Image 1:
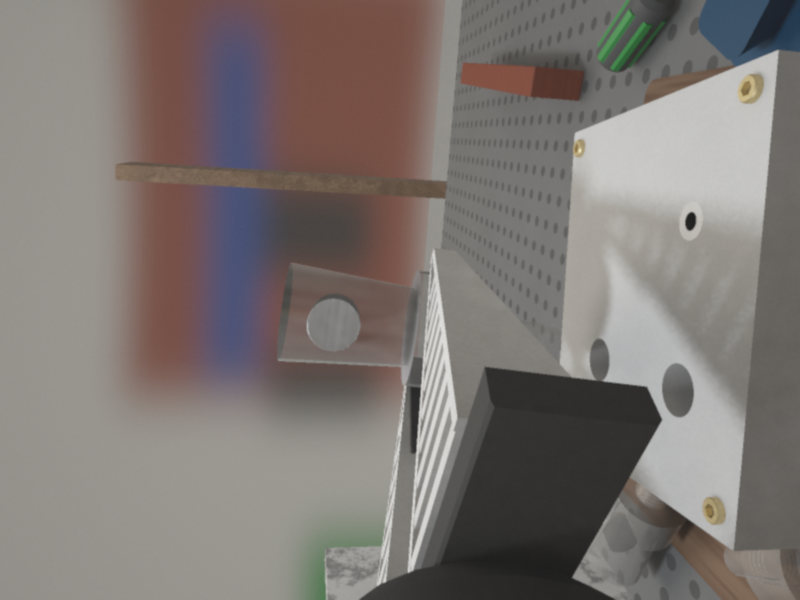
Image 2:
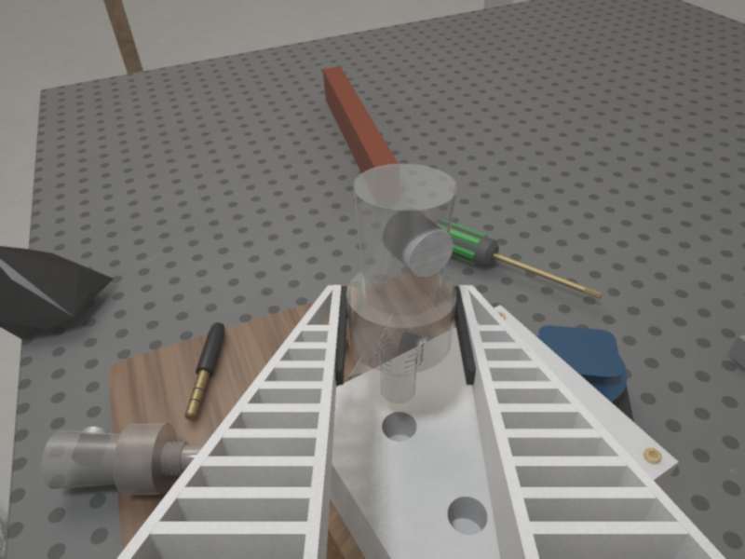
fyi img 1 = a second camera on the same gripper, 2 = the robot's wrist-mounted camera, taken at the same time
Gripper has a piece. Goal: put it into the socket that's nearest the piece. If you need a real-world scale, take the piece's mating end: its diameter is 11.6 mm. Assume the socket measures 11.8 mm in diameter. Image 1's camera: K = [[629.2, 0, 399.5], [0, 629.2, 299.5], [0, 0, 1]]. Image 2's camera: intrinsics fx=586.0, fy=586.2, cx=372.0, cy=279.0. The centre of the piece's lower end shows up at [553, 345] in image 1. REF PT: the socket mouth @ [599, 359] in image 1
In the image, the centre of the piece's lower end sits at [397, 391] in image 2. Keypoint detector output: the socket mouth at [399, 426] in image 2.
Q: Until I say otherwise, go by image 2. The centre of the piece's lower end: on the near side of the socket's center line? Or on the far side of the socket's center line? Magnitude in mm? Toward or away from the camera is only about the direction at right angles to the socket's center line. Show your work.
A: Image 2: leading end at [397, 391], socket at [399, 426]
Image 1: leading end at [553, 345], socket at [599, 359]
Let g be the gap along the axis, d the offset away from image 2's camera, and s the offset to the right in image 2
s ≈ -0.2 mm
In image 2 it looks 11.3 mm out along the axis: 0.56 g + 0.83 d = 11.3
In image 1 it looks 12.3 mm out along the axis: 0.89 g + 0.33 d - 0.3 s = 12.3
Solving: g = 11.6 mm, d = 5.8 mm
Answer: 5.8 mm to the far side

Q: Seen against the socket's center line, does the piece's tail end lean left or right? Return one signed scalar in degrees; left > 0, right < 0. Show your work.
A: Leading end at [397, 391]
50 mm back along its center line: [402, 266]
If it were straight, that would be at [395, 278]
The difference has a component of 7.3 px right
At about 3.6 px/mm, that's 7.3 / 3.6 = 2.0 mm
Its tail end leans asin(2.0 / 50) = 2° that way, so its leading end points left
Answer: -2

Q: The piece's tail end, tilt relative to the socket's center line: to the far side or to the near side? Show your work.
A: If it were straight, the piece would be seen about 37° from end-on
It's seen about 44° from end-on
Its tail end leans 44 - 37 = 7° to the far side, so its leading end points to the near side
Answer: far side

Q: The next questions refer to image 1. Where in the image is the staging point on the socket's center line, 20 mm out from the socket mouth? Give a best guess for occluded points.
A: [530, 358]

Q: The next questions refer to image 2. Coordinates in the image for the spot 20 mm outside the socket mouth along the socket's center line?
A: [398, 389]

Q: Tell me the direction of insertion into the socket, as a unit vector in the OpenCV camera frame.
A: [0.04, 0.75, 0.67]

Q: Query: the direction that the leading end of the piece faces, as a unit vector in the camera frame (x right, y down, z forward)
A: [0.00, 0.81, 0.58]

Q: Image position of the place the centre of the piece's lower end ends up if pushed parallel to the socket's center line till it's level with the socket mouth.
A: [398, 411]

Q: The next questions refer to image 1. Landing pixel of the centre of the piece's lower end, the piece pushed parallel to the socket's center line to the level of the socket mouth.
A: [591, 346]
